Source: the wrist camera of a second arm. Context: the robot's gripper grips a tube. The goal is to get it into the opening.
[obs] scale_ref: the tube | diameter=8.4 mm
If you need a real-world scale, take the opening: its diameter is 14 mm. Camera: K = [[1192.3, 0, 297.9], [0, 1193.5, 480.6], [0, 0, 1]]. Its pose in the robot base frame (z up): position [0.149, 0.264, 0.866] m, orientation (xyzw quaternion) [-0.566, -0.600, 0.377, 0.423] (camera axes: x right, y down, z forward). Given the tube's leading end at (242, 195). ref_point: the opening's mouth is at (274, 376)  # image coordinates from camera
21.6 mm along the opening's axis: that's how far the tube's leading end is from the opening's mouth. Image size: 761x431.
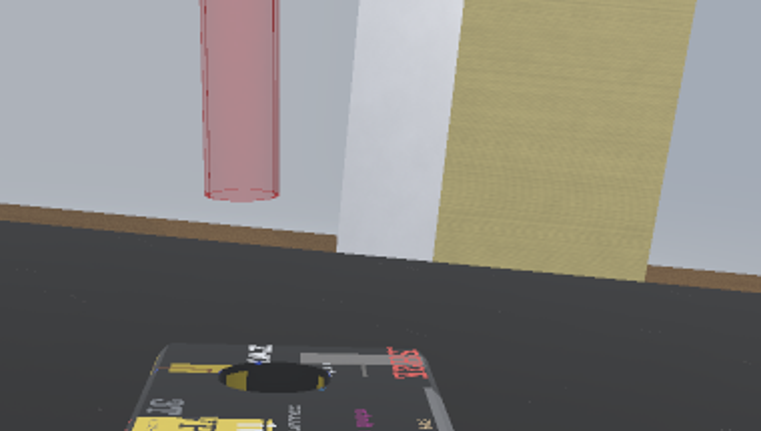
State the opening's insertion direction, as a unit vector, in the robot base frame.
[0.01, 0.06, -1.00]

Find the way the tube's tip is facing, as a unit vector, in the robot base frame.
[-0.02, 0.08, -1.00]

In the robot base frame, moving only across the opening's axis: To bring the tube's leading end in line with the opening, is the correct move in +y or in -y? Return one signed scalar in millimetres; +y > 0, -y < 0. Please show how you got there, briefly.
Move right ≈ 4.0 mm, along [-0.03, 1.00, 0.06]
Move away from the camera ≈ 2.1 mm, along [-1.00, -0.03, -0.01]
y: 4.0 × 1.0 + 2.1 × -0.03 = 3.9 mm
Answer: 3.9

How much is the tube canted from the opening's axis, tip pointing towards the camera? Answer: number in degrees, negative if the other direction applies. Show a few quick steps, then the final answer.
If it were straight, the tube would be seen about 83° from end-on
It's seen about 81° from end-on
Its rear end leans 83 - 81 = 2° towards the camera, so its tip points away from the camera
Answer: -2

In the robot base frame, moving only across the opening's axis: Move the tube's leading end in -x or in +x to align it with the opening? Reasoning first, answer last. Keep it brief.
Move right ≈ 4.0 mm, along [-0.03, 1.00, 0.06]
Move away from the camera ≈ 2.1 mm, along [-1.00, -0.03, -0.01]
x: 4.0 × -0.03 + 2.1 × -1.0 = -2.2 mm
Answer: -x

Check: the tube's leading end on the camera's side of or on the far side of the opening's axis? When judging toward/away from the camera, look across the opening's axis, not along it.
Camera's side

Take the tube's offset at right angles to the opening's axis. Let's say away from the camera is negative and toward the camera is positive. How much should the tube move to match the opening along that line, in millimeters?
-2.1 mm

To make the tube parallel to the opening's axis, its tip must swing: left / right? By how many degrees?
Left, 1°

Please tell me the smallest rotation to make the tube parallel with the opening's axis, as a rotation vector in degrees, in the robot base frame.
[-1, -2, 0]
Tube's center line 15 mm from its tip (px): (240, 52)
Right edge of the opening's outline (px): (332, 377)
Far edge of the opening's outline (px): (273, 361)
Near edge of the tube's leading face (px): (241, 201)
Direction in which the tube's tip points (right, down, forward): [0.00, 0.92, 0.38]
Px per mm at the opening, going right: 8.3
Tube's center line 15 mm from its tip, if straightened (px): (243, 52)
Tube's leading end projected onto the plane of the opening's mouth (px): (240, 381)
